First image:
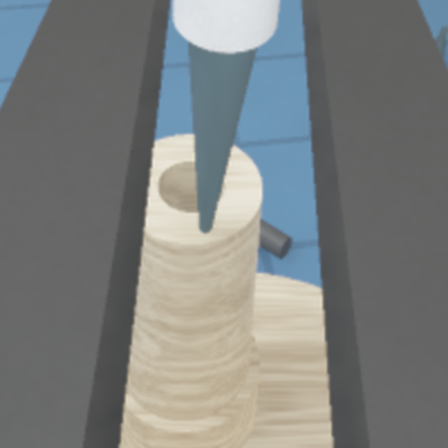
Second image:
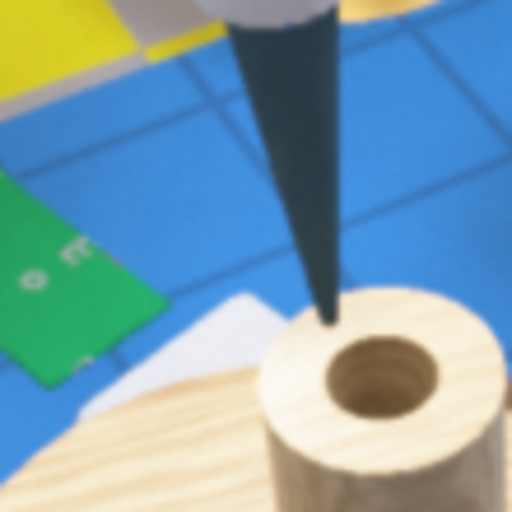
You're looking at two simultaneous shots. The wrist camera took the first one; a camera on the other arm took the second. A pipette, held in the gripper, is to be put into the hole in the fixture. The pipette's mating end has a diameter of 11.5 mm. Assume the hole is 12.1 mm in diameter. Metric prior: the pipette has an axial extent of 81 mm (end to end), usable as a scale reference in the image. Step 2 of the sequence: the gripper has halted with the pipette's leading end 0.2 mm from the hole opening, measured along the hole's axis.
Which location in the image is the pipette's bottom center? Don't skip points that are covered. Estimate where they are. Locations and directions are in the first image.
(205, 228)

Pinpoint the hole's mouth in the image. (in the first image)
(191, 186)

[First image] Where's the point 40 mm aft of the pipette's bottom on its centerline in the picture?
(222, 44)

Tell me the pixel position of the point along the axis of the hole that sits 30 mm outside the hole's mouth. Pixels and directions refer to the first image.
(196, 51)

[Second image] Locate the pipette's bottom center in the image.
(330, 320)

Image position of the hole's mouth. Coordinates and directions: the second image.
(381, 376)

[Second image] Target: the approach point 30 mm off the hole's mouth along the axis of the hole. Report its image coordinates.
(364, 162)

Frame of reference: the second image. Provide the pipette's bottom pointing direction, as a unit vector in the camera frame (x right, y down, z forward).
[0.11, 0.67, 0.74]

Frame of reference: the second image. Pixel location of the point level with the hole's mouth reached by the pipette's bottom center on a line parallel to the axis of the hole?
(330, 321)

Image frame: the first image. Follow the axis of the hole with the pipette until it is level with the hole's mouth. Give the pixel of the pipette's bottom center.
(205, 228)

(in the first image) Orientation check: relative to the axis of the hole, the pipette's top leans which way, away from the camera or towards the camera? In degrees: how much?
Towards, 2 degrees

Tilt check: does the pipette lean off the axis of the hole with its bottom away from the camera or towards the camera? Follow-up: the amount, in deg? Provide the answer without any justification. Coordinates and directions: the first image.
Away, 2 degrees

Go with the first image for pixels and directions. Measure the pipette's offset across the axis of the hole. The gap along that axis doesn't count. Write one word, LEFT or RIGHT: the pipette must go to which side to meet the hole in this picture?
LEFT

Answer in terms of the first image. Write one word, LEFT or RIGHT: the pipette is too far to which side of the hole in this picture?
RIGHT

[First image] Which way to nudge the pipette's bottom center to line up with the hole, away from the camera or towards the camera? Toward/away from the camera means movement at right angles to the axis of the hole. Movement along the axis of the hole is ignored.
Away

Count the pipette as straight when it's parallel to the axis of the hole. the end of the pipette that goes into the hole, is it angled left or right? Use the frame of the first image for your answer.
left

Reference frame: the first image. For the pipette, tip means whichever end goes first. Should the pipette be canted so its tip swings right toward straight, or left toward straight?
Right
